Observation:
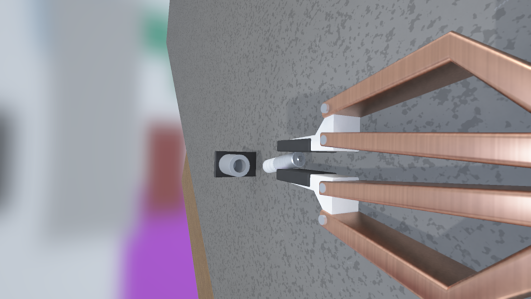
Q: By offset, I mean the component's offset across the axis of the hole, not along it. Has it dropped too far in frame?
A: No
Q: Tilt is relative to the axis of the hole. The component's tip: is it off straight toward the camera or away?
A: Away, by 3°.
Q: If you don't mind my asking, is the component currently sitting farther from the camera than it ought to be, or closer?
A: farther
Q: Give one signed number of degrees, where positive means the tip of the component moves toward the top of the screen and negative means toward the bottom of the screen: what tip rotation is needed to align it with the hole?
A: 9
